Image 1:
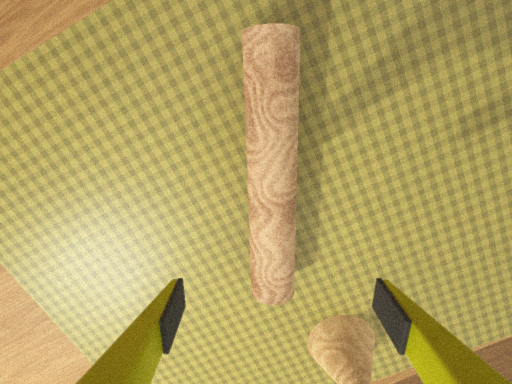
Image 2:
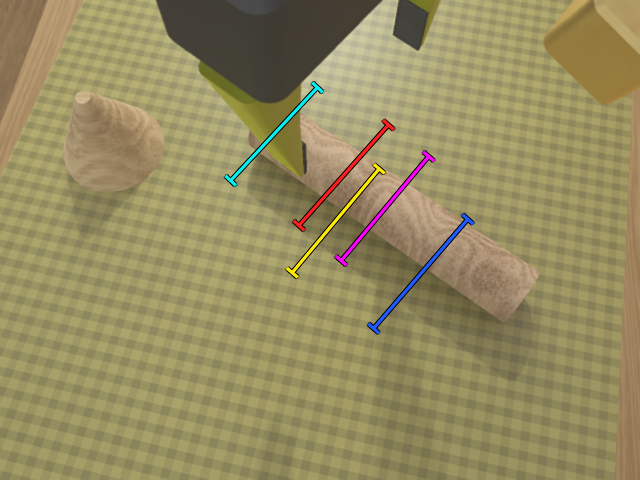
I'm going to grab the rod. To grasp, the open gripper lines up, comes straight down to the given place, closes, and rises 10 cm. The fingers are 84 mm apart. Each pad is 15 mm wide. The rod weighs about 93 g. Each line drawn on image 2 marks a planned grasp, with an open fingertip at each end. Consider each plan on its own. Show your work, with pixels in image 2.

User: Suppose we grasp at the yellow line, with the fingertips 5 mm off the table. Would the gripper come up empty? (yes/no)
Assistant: Open fingertips: (292, 272) and (379, 168)
Way in: clear.
The fingers overlap it by 28 mm from their tips.
Width at the pads: 33 mm
Once gripped, the pads press on it head-on.
Weight: about 93 g
Center of mass: (386, 205), 20 mm horizontally from the middle of where it's gripped
The pads can hold that.
Answer: no

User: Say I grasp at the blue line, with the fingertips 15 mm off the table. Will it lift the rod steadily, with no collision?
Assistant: Open fingertips: (373, 328) and (467, 219)
Way in: clear.
The fingers overlap it by 18 mm from their tips.
Width at the pads: 33 mm
Once gripped, the pads press on it head-on.
Weight: about 93 g
Center of mass: (386, 205), 40 mm horizontally from the middle of where it's gripped
The pads can hold that.
Answer: Yes.
